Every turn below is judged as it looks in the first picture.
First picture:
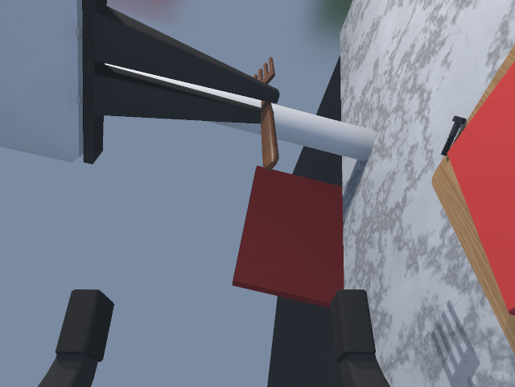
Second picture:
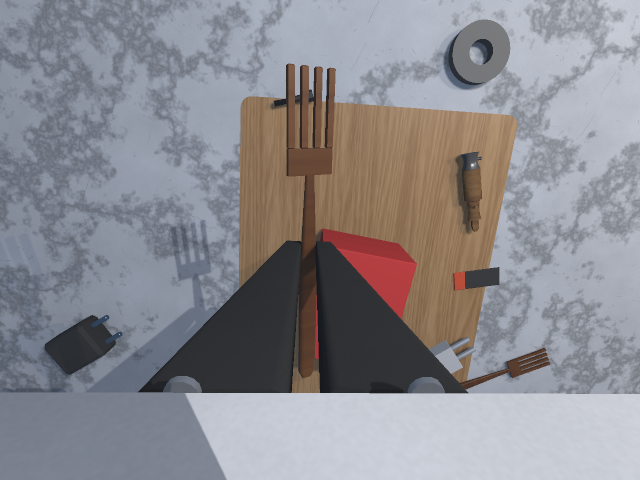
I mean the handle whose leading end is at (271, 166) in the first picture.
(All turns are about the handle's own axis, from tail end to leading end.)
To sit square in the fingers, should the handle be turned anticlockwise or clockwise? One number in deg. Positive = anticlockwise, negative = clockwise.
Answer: 26
